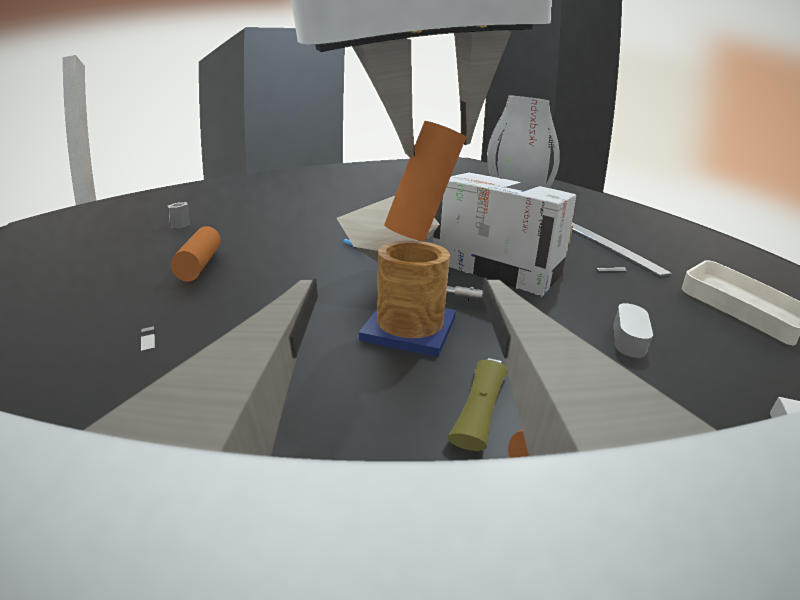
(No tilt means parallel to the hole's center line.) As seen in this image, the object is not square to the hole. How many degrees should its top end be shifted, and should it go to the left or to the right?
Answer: 18.3 degrees, to the left
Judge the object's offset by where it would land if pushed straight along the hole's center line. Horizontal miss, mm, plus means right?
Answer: -5.8 mm
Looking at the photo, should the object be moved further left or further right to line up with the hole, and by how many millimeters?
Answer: Further right, 5.8 mm
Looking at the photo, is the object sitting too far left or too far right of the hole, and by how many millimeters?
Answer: Too far left, 5.8 mm
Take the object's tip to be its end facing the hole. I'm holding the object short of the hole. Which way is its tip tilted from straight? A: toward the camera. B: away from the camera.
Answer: A
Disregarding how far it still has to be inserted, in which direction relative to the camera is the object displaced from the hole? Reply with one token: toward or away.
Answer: away
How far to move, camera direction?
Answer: 13.4 mm toward the camera.
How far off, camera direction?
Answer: 13.4 mm too far from the camera.
